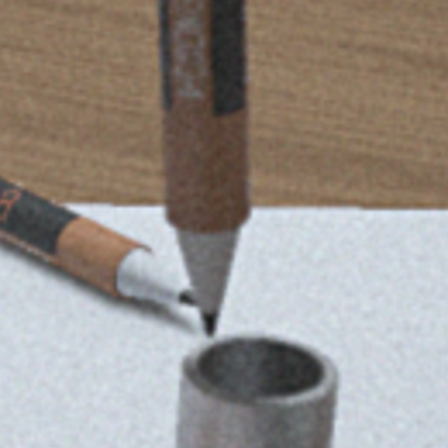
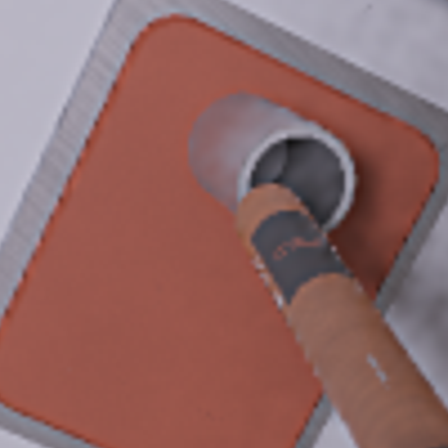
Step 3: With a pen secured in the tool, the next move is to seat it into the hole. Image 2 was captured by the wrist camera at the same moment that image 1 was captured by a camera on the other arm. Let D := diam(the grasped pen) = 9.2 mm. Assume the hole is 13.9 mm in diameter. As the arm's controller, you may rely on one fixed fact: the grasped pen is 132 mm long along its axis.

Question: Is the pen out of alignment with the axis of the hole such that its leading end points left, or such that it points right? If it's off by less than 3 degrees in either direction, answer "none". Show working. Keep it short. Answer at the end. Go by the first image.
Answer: Leading end at [210, 336]
30 mm back along its center line: [204, 78]
If it were straight, that would be at [232, 75]
The difference has a component of 27.2 px left
At about 9.8 px/mm, that's 27.2 / 9.8 = 2.8 mm
Its rear end leans asin(2.8 / 30) = 5° that way, so its leading end points right
Answer: right
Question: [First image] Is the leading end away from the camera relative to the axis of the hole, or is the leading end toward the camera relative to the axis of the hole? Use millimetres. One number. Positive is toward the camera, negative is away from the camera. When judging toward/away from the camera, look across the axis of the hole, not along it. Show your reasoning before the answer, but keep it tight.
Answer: The first image: leading end at [210, 336], hole at [260, 367]
The second image: leading end at [251, 191], hole at [296, 186]
Let g be the gap along the axis, d the offset away from the first image's camera, and s the offset to the right in the first image
s ≈ -5.7 mm
In the first image it looks 2.8 mm out along the axis: 0.89 g + 0.46 d + 0.01 s = 2.8
In the second image it looks -4.8 mm out along the axis: 0.29 g - 0.89 d + 0.35 s = -4.8
Solving: g = 1.4 mm, d = 3.6 mm
Answer: -3.6
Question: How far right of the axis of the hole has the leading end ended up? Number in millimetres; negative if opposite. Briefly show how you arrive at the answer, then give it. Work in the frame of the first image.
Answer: Leading end at [210, 336], hole at [260, 367]
Gap along the axis ≈ 1.3 mm
Pushed straight in, it lands at [209, 347]
Its miss has a component of 53.0 px left
Scale that way ≈ 9.31 px/mm
Offset = 53.0 / 9.31 = 5.7 mm
Answer: -5.7
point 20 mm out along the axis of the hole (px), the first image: [277, 195]
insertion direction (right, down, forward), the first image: [-0.06, 0.89, 0.46]
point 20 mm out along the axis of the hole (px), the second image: [333, 210]
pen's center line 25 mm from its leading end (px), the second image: [282, 239]
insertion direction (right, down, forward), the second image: [-0.07, -0.37, 0.93]
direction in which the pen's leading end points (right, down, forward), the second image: [-0.02, -0.45, 0.89]
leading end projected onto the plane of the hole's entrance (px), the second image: [249, 189]
